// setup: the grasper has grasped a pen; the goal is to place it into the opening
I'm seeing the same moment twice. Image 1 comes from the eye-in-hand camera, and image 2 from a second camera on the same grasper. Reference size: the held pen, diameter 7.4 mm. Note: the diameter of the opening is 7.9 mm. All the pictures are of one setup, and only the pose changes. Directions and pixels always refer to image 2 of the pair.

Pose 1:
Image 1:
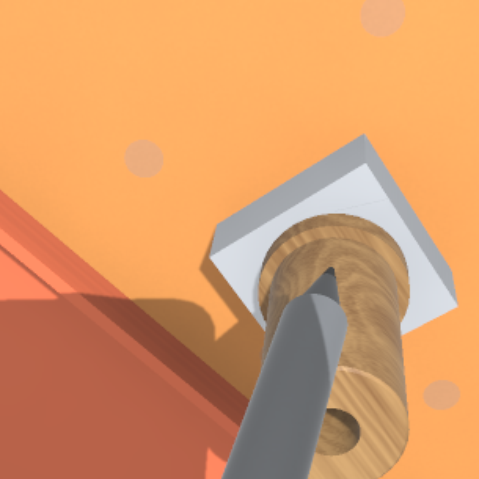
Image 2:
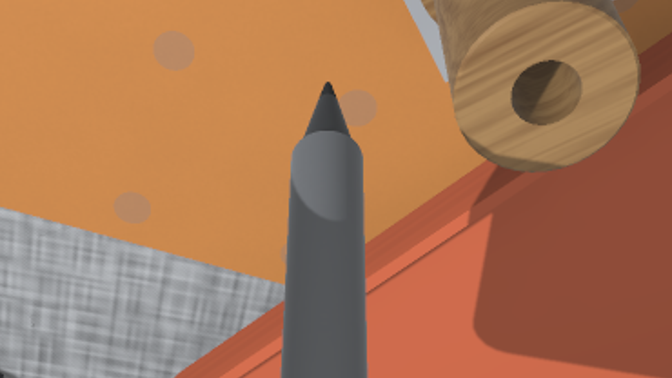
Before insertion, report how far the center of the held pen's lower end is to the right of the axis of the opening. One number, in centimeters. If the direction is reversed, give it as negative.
-2.36
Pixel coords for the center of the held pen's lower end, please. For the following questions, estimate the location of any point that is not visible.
(328, 84)
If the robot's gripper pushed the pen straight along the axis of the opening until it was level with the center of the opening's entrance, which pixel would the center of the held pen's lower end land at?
(328, 83)

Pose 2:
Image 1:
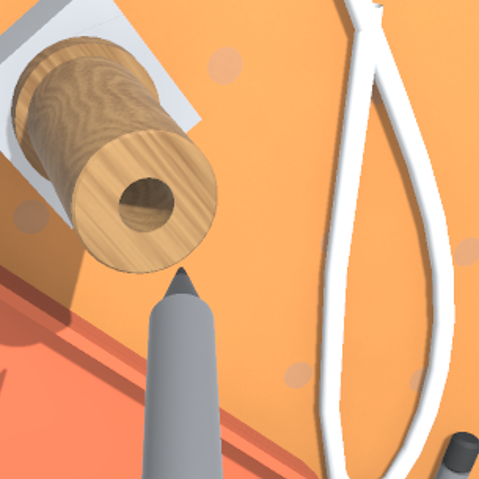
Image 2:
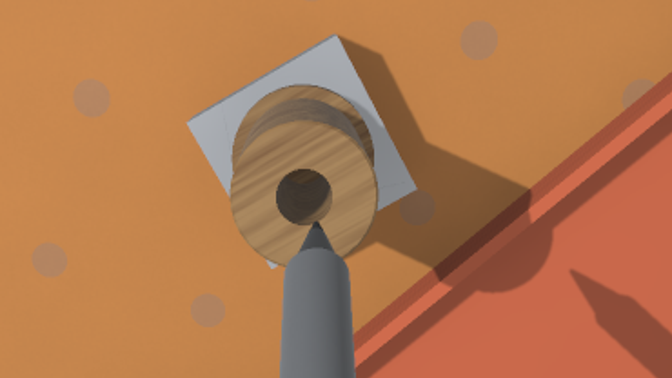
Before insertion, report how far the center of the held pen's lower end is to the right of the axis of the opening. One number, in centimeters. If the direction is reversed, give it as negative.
0.14
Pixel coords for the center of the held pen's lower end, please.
(316, 223)
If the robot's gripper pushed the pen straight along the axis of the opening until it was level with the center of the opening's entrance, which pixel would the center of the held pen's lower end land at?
(314, 199)

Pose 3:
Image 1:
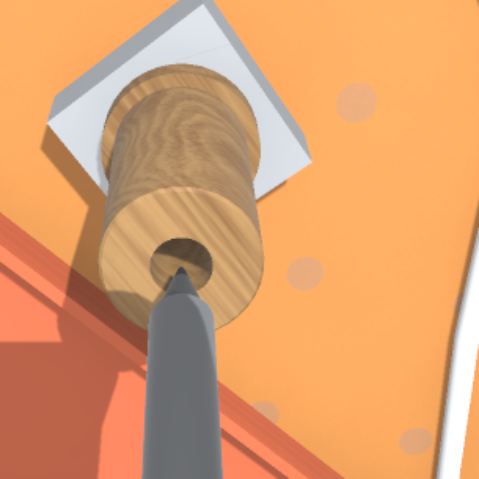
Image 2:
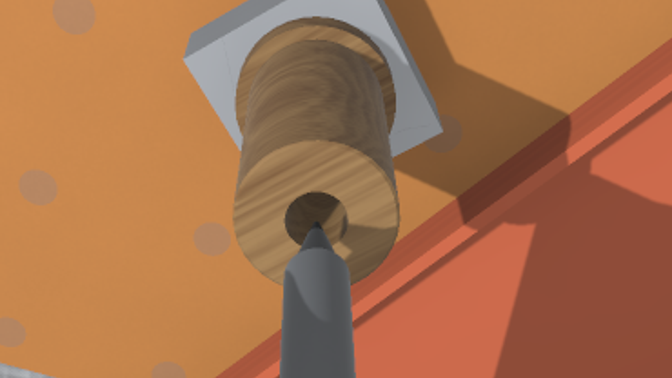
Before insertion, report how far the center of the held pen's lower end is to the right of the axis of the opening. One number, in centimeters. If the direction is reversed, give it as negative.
0.00
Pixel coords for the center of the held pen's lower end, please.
(316, 223)
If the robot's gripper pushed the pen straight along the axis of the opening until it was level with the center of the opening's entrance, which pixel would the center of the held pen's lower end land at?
(316, 221)

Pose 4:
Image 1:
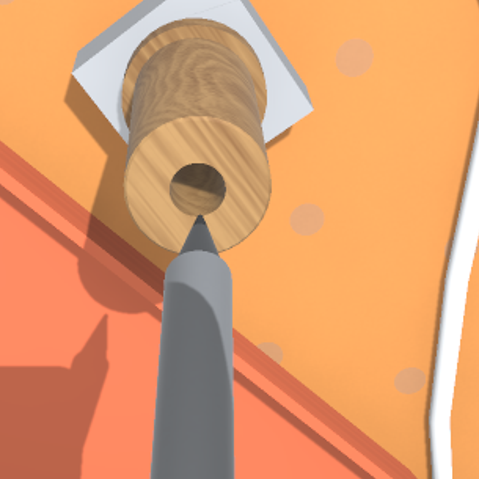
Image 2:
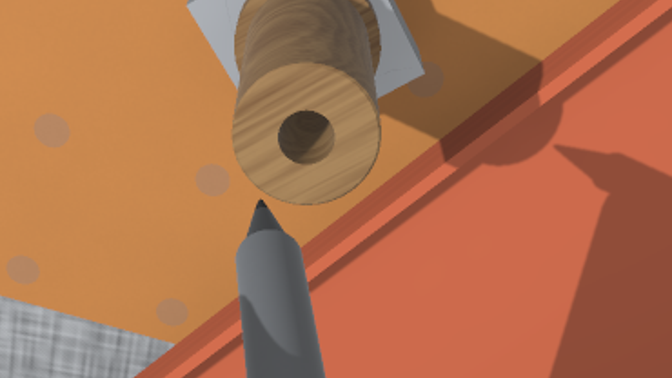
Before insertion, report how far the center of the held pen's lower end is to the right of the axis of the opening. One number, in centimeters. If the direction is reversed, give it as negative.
-0.55
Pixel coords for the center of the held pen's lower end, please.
(260, 202)
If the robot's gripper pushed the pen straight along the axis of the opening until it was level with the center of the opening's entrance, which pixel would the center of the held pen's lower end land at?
(266, 133)

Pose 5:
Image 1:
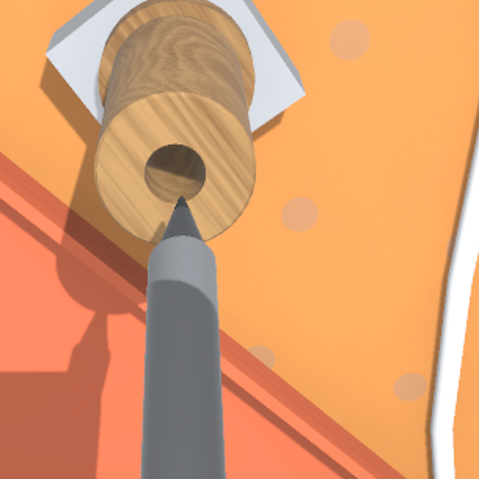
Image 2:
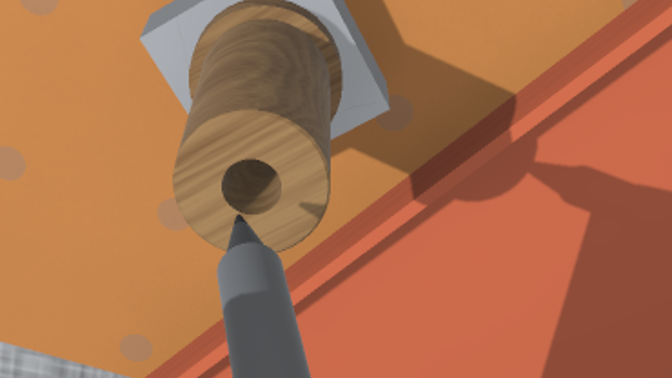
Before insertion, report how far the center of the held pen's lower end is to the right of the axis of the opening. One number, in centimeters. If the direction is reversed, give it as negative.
-0.10
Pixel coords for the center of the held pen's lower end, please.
(238, 217)
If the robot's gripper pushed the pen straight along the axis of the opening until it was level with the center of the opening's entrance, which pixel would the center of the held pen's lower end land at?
(244, 180)

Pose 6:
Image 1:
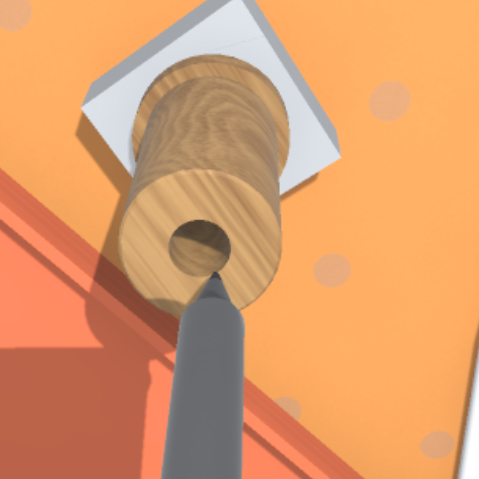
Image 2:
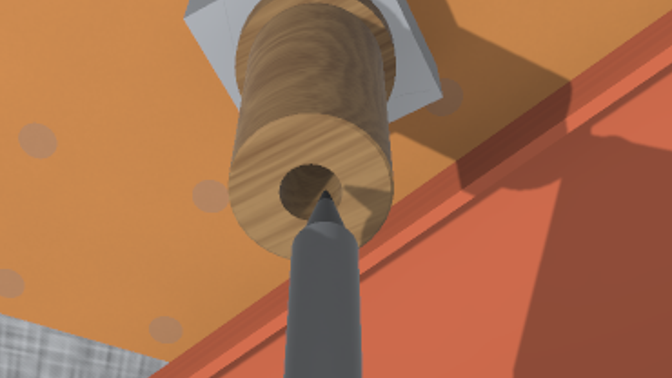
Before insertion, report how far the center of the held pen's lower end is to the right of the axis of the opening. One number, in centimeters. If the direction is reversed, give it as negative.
0.19
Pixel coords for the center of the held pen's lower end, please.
(325, 193)
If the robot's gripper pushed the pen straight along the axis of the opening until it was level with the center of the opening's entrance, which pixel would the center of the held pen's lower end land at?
(326, 178)
